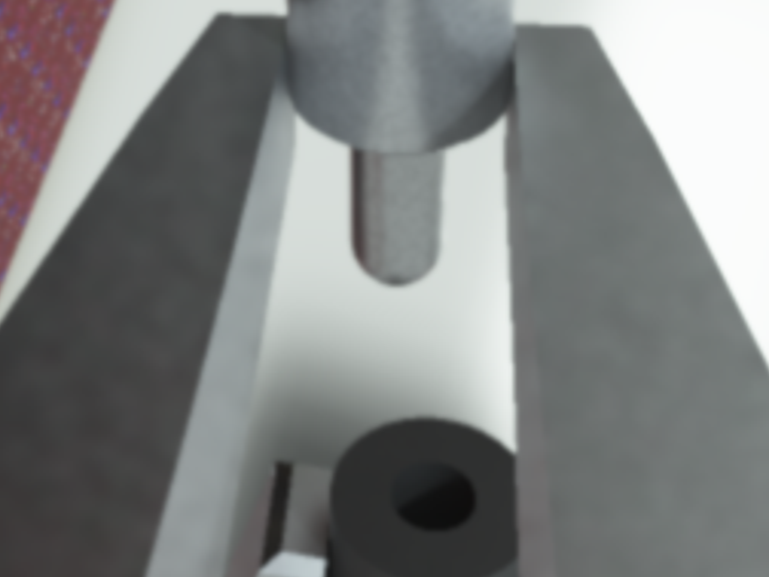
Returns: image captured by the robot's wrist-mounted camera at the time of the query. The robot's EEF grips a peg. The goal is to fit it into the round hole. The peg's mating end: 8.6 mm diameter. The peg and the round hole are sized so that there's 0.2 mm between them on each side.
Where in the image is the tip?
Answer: (395, 274)
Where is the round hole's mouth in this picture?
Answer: (433, 495)
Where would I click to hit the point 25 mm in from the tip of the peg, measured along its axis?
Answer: (399, 46)
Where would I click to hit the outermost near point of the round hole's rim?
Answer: (432, 531)
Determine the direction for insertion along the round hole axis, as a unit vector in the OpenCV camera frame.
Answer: [0.04, 0.88, 0.47]
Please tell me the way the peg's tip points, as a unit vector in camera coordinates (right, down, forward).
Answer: [0.04, 0.88, 0.47]
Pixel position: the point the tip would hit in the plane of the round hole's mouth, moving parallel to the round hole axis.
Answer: (392, 492)
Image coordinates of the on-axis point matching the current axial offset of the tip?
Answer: (440, 277)
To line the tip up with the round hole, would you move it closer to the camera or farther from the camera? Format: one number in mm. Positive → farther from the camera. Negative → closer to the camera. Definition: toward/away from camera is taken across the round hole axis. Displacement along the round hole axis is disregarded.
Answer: 0.0
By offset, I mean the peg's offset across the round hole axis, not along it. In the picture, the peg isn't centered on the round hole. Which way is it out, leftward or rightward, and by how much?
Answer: Leftward, 4.2 mm
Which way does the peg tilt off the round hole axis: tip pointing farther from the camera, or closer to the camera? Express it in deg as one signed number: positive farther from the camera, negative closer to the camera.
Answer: 0
